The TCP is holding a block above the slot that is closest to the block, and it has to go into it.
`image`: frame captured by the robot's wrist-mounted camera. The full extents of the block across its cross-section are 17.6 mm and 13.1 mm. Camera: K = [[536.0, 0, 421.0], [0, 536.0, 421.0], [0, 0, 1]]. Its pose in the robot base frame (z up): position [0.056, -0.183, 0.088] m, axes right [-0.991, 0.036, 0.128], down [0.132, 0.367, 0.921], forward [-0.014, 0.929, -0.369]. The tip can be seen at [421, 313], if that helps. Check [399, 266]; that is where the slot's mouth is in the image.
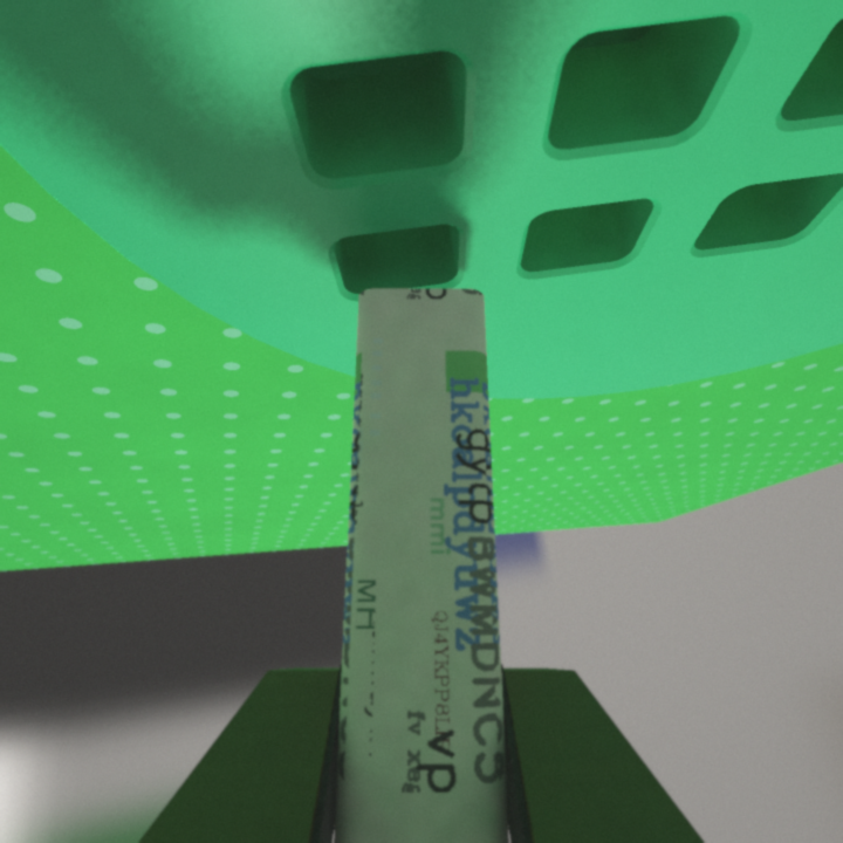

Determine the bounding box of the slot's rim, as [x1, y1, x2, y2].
[330, 226, 461, 300]
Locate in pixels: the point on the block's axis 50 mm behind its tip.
[421, 690]
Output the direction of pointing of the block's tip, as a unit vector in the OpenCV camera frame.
[0.00, -0.94, 0.34]
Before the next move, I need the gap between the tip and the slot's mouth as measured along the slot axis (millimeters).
8.6 mm
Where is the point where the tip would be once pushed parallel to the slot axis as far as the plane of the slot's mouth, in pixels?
[414, 266]
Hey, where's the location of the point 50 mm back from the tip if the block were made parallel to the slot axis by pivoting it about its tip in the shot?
[478, 688]
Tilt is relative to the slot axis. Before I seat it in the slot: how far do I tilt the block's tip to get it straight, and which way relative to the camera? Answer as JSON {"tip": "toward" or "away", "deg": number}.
{"tip": "away", "deg": 2}
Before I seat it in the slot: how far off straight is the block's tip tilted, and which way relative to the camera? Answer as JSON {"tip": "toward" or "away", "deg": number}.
{"tip": "toward", "deg": 2}
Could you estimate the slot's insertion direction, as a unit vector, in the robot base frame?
[0.00, 0.00, -1.00]
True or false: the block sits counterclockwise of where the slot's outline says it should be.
False.
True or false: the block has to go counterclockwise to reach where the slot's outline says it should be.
True.
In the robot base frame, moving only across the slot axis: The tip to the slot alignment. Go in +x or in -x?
+x
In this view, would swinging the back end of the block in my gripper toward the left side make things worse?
Yes
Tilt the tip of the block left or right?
Left
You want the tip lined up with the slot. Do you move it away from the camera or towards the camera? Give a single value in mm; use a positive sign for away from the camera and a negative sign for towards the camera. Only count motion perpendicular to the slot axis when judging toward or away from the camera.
-0.5
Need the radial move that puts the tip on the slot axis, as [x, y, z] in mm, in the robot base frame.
[2.2, -0.5, 0.0]
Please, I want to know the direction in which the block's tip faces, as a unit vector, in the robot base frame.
[-0.13, -0.03, -0.99]
